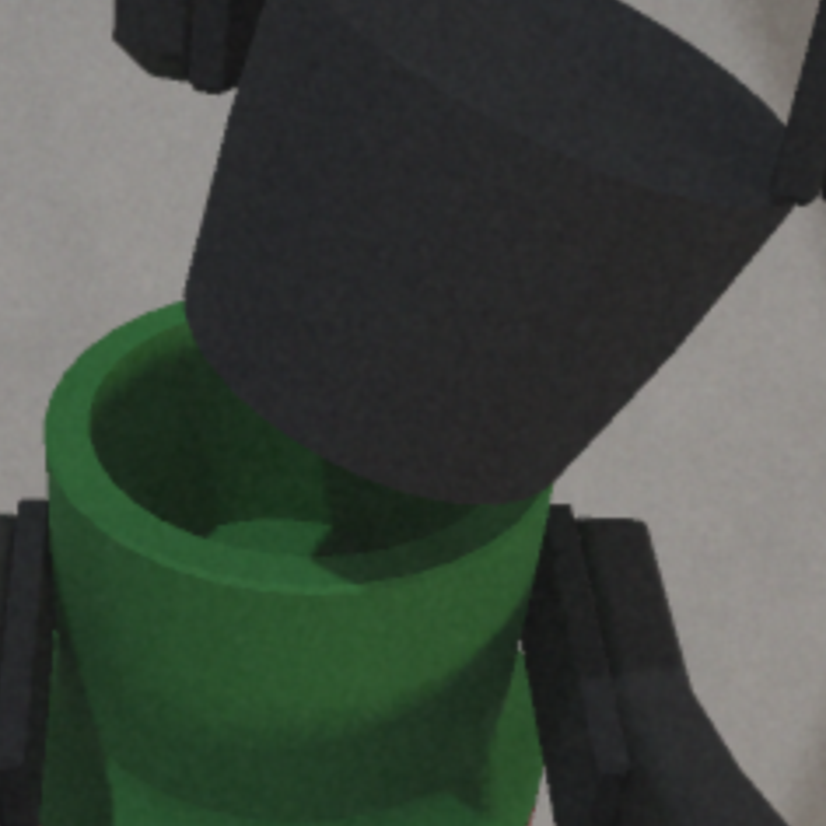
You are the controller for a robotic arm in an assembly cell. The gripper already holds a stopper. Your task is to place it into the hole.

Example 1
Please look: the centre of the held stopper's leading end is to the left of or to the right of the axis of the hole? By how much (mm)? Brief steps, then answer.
Leading end at (378,363), hole at (299,418)
Gap along the axis ≈ 10.4 mm
Pushed straight in, it lands at (364,487)
Its miss has a component of 71.5 px to the right
Scale that way ≈ 13.93 px/mm
Offset = 71.5 / 13.93 = 5.1 mm
Answer: Right, 5.1 mm

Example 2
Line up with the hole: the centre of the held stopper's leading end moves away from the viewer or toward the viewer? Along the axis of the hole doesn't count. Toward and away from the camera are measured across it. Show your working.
Leading end at (378,363), hole at (299,418)
Gap along the axis ≈ 10.4 mm
Pushed straight in, it lands at (364,487)
Its miss has a component of 64.0 px toward the viewer
Scale that way ≈ 8.34 px/mm
Offset = 64.0 / 8.34 = 7.7 mm
Answer: Away

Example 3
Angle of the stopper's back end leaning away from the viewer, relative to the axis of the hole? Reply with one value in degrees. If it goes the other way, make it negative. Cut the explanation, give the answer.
4

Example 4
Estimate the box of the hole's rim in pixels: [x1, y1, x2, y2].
[89, 306, 513, 555]

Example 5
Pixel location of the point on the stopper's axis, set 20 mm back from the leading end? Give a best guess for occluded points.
(529,86)

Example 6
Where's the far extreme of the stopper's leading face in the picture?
(380,266)

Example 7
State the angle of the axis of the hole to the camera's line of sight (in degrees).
54 degrees

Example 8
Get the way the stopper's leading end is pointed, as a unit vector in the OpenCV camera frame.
[-0.34, 0.70, 0.62]

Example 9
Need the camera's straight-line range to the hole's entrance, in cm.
11.5 cm

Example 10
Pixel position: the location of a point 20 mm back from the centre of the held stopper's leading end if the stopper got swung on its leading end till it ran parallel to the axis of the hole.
(411,67)

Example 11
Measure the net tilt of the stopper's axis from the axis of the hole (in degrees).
20 degrees
